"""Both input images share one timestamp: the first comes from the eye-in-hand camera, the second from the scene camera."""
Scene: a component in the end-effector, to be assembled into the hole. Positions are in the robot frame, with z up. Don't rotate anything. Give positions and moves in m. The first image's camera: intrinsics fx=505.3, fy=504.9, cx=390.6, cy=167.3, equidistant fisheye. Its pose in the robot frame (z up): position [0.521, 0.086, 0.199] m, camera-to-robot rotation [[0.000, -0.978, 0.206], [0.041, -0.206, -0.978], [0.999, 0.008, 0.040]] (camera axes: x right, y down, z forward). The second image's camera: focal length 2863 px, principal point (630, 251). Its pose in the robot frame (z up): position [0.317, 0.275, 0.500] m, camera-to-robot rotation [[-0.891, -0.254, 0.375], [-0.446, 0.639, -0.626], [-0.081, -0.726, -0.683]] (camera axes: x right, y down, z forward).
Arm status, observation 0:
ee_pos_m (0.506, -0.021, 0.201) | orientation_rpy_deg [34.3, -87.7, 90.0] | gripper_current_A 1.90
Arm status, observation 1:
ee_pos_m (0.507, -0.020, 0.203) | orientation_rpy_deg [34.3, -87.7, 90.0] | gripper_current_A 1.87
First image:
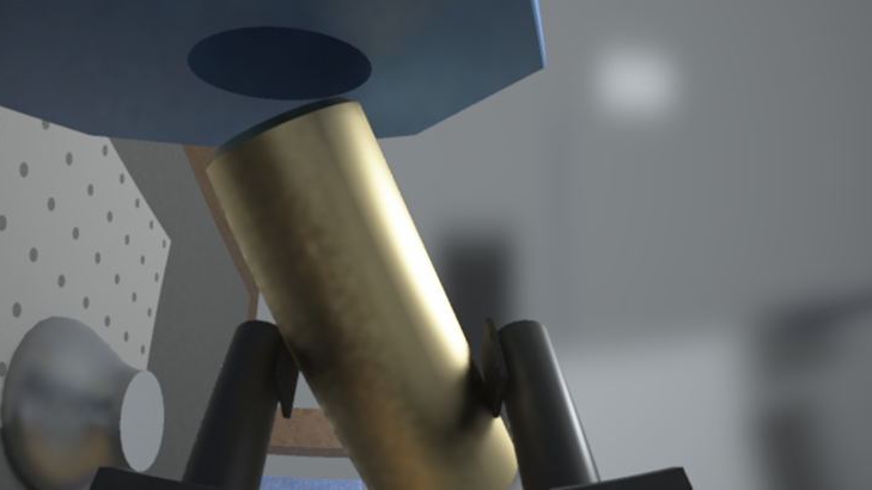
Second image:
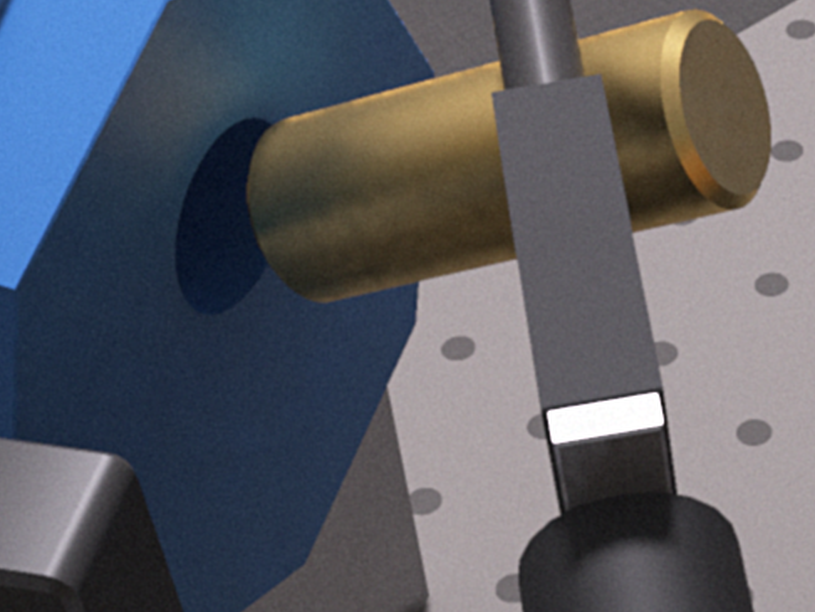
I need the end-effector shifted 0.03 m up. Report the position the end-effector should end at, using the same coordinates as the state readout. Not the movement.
(0.507, -0.020, 0.233)
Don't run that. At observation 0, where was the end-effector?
(0.506, -0.021, 0.201)
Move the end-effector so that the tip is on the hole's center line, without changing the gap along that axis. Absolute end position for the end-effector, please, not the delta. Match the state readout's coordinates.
(0.507, -0.015, 0.203)
